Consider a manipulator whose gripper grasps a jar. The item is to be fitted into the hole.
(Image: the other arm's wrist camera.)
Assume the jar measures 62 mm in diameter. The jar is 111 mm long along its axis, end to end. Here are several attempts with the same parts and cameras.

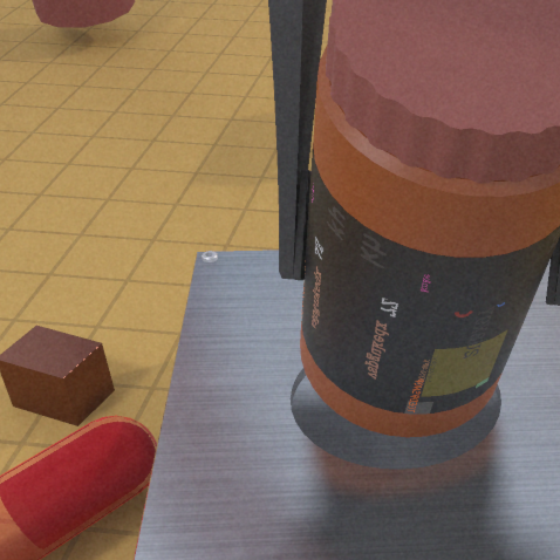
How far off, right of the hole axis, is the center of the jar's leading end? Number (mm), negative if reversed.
1
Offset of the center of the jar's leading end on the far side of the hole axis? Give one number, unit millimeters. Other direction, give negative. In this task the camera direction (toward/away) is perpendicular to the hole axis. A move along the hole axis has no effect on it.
7
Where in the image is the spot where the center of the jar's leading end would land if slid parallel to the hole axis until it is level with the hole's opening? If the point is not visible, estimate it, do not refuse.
[400, 380]
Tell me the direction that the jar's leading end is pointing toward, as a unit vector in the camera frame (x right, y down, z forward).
[-0.15, 0.51, 0.85]
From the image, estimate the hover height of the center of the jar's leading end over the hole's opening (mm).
11

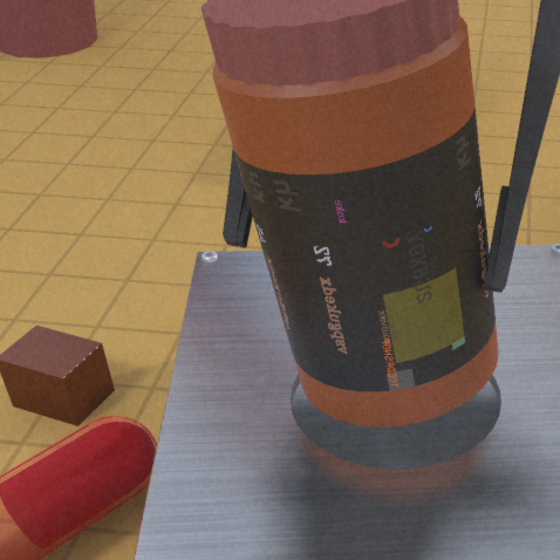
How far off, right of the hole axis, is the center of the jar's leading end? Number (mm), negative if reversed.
1
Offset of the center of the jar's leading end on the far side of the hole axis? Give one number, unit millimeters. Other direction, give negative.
8
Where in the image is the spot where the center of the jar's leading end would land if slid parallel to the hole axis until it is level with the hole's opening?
[399, 379]
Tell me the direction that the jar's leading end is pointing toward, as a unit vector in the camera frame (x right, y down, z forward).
[0.14, 0.75, 0.65]
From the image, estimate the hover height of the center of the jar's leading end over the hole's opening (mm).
6

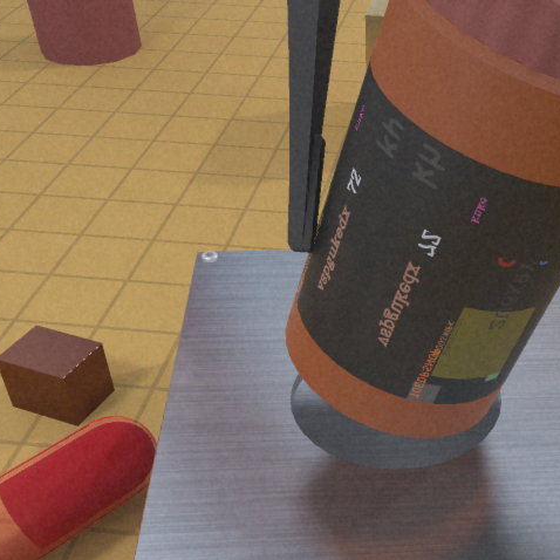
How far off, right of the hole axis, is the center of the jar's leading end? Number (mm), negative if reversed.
-2
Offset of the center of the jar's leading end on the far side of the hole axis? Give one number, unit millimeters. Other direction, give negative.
-11
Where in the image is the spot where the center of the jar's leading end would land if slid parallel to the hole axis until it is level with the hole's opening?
[390, 418]
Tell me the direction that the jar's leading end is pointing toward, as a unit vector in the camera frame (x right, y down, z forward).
[-0.33, 0.67, 0.66]
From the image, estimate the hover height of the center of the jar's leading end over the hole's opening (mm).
22

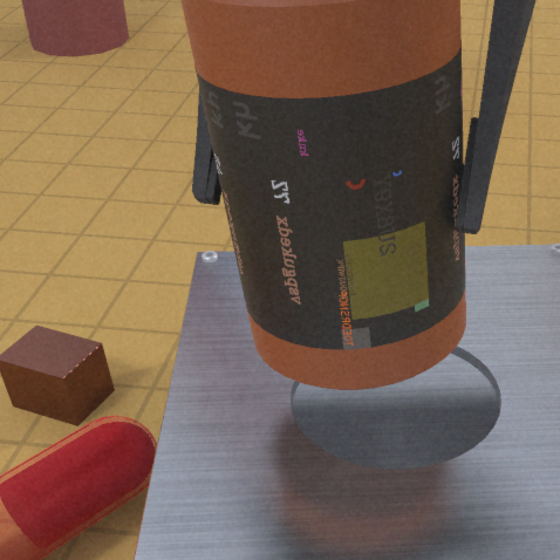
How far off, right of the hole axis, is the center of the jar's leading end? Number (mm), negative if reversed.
-11
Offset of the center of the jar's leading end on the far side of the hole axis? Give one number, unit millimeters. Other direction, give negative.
2
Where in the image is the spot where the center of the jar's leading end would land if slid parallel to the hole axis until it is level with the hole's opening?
[361, 391]
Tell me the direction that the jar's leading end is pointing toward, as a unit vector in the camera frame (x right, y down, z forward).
[0.05, 0.76, 0.65]
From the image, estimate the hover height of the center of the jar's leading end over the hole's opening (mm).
24

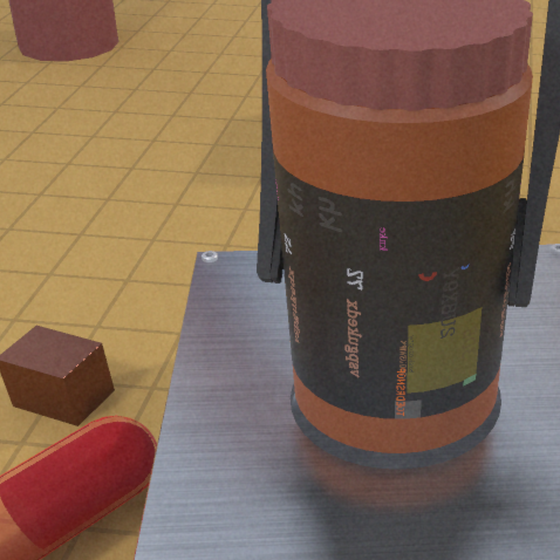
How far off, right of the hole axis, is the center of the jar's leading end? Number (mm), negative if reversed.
0
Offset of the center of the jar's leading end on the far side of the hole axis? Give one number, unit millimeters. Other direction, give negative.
0
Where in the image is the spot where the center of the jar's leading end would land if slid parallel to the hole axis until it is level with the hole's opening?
[396, 394]
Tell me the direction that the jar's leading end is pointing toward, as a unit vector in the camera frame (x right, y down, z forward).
[-0.02, 0.75, 0.67]
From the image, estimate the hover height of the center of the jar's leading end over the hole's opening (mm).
3

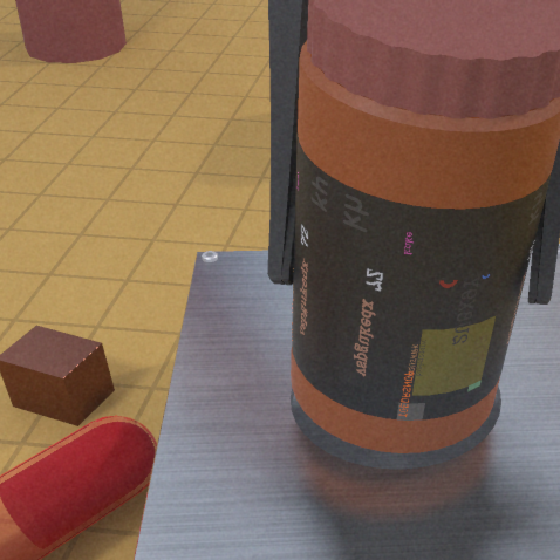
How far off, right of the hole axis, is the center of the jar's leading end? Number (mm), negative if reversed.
-1
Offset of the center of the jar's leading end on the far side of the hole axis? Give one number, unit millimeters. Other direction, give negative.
-1
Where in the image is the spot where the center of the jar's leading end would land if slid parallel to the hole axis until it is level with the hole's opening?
[393, 397]
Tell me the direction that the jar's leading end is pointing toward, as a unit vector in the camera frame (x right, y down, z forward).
[-0.12, 0.71, 0.69]
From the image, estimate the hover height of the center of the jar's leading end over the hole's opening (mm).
5

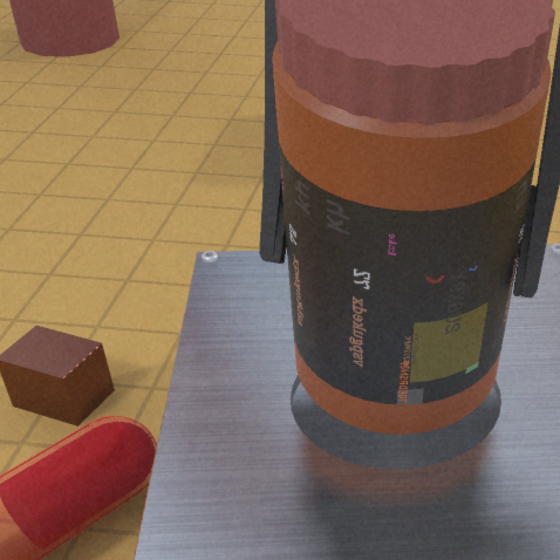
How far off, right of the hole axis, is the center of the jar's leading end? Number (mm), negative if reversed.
0
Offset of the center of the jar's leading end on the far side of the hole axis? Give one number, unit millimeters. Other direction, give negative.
6
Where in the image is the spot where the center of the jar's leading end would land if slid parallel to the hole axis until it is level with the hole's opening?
[396, 382]
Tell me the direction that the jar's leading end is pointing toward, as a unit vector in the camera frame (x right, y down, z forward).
[-0.05, 0.64, 0.77]
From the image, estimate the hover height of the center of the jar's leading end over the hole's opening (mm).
9

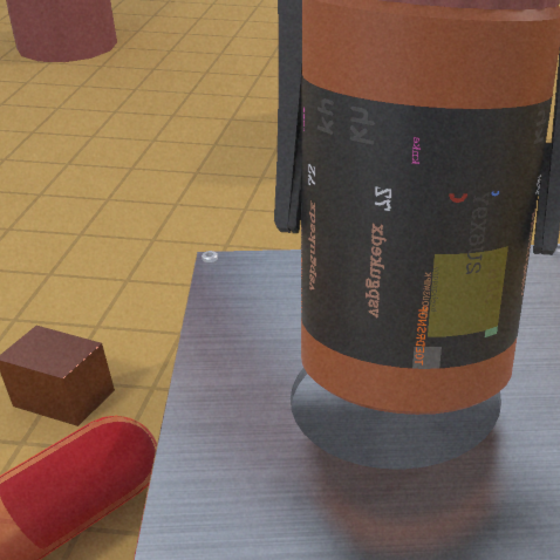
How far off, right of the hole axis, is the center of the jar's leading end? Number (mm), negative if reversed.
3
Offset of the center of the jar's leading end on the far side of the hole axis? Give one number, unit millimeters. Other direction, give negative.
-4
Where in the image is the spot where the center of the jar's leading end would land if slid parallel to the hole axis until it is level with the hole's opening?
[406, 403]
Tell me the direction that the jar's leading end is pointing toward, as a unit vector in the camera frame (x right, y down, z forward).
[-0.07, 0.85, 0.52]
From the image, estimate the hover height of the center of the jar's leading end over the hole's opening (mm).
15
